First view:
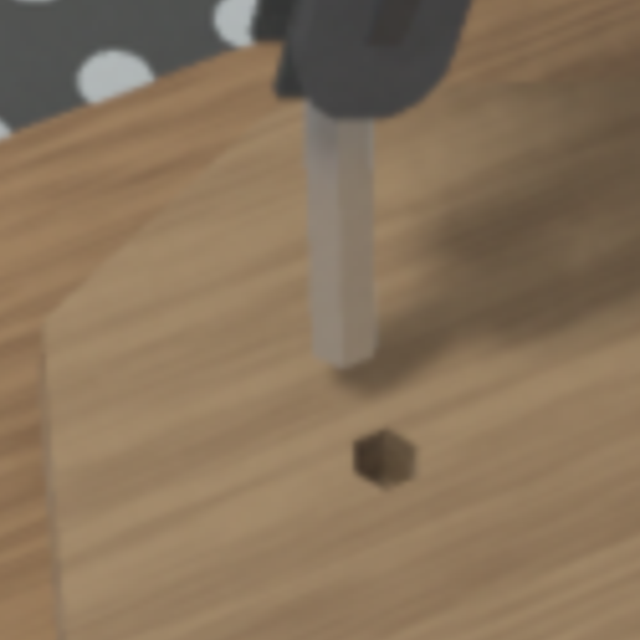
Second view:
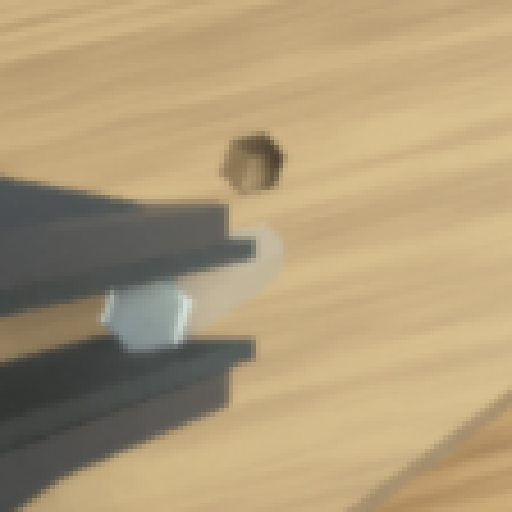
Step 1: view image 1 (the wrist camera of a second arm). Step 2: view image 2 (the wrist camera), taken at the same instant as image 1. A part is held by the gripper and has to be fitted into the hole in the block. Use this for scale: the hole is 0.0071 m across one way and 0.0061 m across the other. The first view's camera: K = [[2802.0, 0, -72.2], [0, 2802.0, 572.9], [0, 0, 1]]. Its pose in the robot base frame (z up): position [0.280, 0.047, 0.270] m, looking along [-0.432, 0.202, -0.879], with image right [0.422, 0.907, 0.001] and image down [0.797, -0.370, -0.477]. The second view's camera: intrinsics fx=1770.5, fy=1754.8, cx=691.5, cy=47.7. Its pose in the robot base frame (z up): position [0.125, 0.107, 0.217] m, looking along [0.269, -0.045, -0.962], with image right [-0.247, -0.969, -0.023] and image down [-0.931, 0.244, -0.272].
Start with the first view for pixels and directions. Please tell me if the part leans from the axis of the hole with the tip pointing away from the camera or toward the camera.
Toward

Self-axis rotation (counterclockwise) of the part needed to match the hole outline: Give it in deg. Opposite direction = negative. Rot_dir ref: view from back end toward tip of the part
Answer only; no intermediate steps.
1

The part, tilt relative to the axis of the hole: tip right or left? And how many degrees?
11 degrees right

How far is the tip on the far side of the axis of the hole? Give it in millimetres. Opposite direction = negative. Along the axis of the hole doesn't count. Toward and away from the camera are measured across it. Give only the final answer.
8

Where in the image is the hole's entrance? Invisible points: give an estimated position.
(385, 459)

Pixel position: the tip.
(344, 347)

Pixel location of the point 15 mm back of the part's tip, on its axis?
(341, 228)

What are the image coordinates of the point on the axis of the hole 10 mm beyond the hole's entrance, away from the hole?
(401, 403)

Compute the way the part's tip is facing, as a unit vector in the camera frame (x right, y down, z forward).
[0.13, 0.67, 0.73]

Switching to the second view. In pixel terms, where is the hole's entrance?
(253, 163)

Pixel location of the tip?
(254, 254)

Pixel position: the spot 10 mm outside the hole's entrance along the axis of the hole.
(226, 142)

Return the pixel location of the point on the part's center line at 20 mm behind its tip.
(211, 277)

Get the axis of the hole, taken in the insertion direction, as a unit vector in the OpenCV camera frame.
[0.02, 0.27, 0.96]

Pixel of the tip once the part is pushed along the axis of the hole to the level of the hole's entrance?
(266, 262)

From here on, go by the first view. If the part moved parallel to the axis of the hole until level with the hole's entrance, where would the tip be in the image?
(337, 373)

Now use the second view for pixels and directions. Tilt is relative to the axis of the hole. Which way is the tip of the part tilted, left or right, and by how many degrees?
Left, 5 degrees
